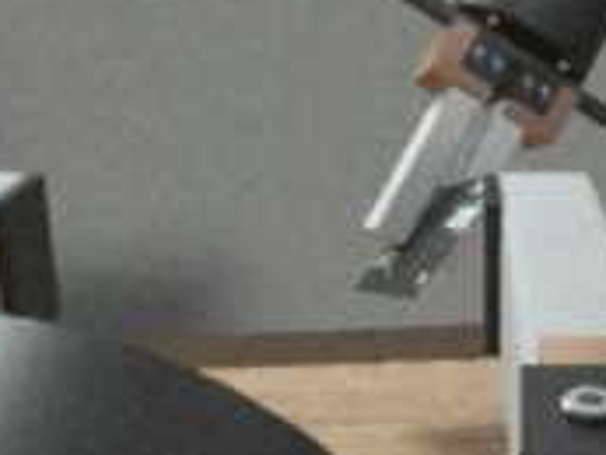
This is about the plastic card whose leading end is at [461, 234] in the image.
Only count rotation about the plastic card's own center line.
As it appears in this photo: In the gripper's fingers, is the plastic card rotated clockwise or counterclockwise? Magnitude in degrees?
10 deg clockwise

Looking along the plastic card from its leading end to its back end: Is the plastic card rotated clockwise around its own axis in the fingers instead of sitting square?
Yes
